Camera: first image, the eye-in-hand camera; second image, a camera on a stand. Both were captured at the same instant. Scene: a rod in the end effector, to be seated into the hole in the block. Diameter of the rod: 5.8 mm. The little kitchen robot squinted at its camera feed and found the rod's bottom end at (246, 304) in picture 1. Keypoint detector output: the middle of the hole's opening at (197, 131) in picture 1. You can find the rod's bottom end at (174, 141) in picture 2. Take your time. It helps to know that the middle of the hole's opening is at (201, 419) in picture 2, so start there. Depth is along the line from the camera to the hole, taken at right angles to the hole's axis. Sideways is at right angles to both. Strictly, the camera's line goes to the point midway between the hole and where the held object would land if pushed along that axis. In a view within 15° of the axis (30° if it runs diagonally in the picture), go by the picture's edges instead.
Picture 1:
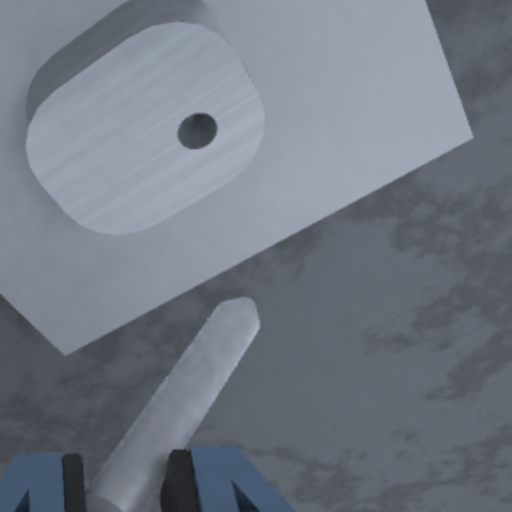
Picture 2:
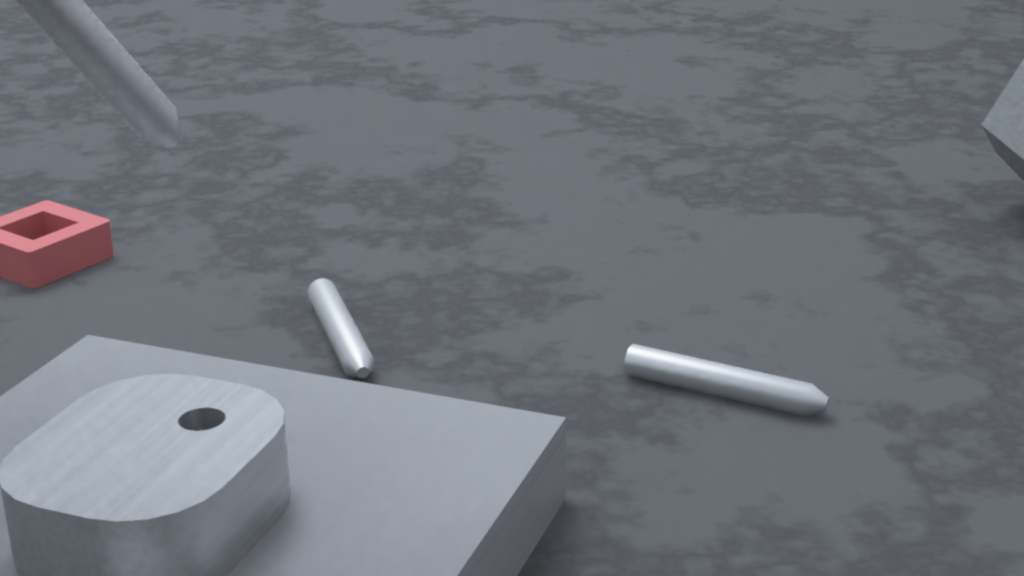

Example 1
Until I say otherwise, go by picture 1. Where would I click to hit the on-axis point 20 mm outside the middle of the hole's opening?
(220, 201)

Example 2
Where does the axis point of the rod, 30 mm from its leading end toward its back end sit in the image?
(137, 466)

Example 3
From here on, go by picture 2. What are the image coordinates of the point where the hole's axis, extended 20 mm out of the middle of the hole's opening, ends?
(187, 285)

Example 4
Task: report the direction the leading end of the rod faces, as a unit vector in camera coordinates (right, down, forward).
[0.48, 0.64, 0.60]

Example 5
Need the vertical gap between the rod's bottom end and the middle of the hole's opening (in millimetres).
40.4 mm

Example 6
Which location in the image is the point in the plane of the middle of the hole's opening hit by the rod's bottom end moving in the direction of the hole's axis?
(205, 425)

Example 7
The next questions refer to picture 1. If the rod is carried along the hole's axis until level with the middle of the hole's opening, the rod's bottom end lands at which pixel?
(194, 141)

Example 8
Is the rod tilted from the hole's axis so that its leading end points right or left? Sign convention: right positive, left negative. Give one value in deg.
30

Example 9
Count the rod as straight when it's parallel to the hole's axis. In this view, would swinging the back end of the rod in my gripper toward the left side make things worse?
Yes

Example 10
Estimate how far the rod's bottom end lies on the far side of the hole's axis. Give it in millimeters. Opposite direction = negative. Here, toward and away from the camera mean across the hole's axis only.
1.6

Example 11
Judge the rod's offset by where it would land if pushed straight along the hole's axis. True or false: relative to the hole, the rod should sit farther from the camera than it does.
False

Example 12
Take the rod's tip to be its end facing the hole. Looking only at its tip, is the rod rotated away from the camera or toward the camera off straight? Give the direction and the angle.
Away from the camera, 16°

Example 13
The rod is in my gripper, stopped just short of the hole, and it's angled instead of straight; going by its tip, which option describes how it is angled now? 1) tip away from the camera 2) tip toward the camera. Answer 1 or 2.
1

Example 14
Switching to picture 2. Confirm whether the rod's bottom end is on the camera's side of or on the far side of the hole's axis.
Camera's side

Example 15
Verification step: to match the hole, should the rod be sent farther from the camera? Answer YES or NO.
YES
